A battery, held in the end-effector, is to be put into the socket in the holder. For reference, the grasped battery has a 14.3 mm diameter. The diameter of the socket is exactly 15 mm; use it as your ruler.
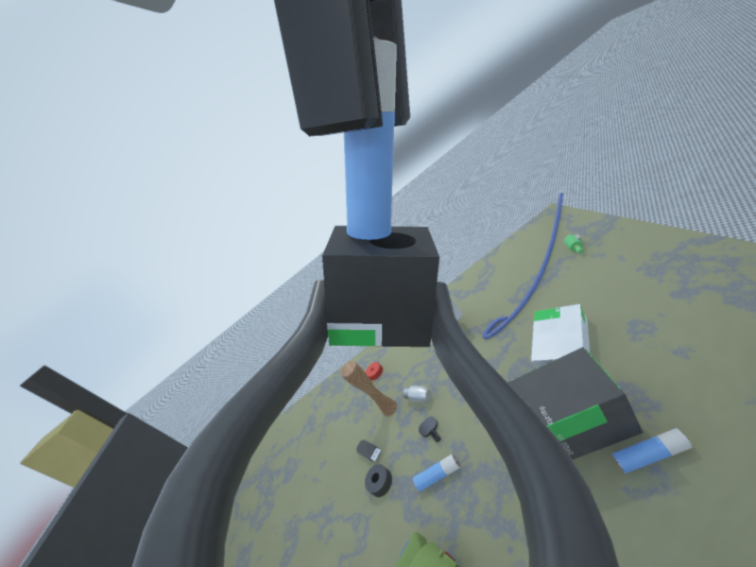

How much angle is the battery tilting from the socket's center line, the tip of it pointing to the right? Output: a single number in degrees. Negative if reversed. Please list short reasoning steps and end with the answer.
Tip at x=369, y=232
20 mm back along its center line: x=368, y=168
If it were straight, that would be at x=368, y=168
The difference has a component of 0.0 px to the left
At about 3.37 px/mm, that's 0.0 / 3.37 = 0.0 mm
Its rear end leans asin(0.0 / 20) = 0° that way
So: 0

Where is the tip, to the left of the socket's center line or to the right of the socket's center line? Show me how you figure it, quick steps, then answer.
Tip at x=369, y=232, socket at x=392, y=240
Gap along the axis ≈ 0.8 mm
Pushed straight in, it lands at x=369, y=235
Its miss has a component of 23.6 px to the left
Scale that way ≈ 3.12 px/mm
Offset = 23.6 / 3.12 = 7.6 mm
So: Left

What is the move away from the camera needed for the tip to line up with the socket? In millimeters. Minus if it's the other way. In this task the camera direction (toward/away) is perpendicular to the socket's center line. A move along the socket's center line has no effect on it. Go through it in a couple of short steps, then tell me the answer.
Tip at x=369, y=232, socket at x=392, y=240
Gap along the axis ≈ 0.8 mm
Pushed straight in, it lands at x=369, y=235
Its miss has a component of 4.4 px further from the camera
Scale that way ≈ 1.06 px/mm
Offset = 4.4 / 1.06 = 4.2 mm
So: -4.2

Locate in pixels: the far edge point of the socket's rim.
x=392, y=232

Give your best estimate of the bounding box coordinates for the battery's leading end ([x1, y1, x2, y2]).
[347, 226, 390, 240]

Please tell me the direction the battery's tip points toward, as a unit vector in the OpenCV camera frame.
[-0.01, 0.88, 0.47]

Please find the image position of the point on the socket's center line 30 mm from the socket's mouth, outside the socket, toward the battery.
x=396, y=135

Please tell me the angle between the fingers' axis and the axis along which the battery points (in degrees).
9
